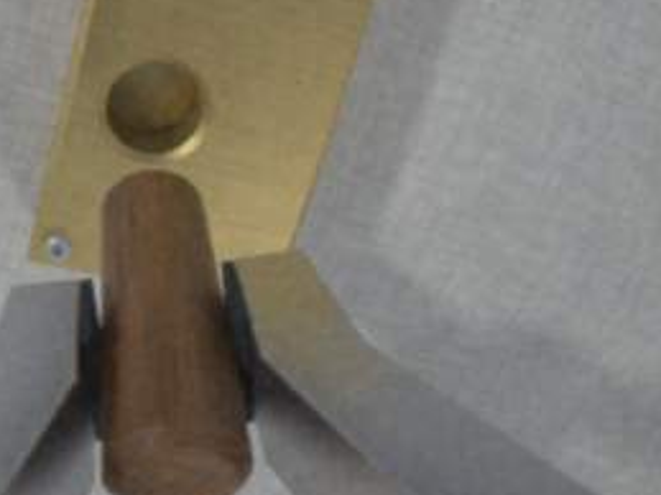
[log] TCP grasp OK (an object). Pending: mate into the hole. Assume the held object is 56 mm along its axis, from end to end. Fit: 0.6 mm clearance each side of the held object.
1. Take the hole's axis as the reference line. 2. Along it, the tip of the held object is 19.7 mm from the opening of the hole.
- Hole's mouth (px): [154, 111]
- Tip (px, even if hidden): [151, 207]
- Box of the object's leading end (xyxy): [112, 174, 190, 239]
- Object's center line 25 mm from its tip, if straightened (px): [159, 288]
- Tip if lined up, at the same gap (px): [161, 152]
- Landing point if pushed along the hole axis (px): [147, 160]
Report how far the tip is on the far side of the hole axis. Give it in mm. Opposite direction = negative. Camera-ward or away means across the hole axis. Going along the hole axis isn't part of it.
9.3
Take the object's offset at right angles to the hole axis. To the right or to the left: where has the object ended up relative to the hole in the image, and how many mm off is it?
To the left, 2.5 mm
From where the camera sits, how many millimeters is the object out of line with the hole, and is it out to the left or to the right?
2.5 mm, to the left
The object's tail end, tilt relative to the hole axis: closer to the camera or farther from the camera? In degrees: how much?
7° farther
